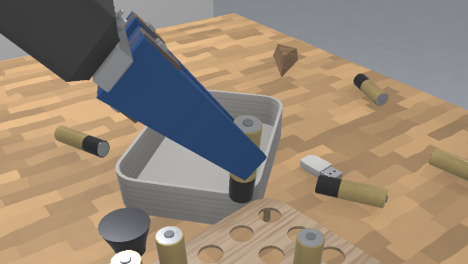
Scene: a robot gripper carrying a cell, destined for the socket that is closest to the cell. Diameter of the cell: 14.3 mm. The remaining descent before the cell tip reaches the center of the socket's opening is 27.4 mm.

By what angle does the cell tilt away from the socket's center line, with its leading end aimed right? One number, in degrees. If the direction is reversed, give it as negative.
-4
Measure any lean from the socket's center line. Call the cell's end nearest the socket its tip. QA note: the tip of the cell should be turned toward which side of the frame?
Right
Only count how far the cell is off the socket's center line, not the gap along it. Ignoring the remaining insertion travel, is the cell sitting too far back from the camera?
Yes.
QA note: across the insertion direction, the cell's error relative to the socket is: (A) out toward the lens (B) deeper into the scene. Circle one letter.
B
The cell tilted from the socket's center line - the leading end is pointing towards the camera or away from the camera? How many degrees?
10° away
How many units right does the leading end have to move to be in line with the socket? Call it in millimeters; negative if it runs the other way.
0.4
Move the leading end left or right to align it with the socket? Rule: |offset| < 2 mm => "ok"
ok
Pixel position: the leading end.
(240, 194)
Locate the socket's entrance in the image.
(241, 233)
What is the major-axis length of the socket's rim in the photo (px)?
24
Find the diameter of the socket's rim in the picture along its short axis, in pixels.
17
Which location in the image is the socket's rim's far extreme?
(241, 225)
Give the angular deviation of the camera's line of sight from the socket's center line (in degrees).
47
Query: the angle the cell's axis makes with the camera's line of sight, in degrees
42
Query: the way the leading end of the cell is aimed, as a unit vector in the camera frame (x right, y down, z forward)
[-0.08, 0.63, 0.77]
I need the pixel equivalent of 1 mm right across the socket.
1.6
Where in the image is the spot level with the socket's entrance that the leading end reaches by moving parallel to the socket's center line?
(241, 229)
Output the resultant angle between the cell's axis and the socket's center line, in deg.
10
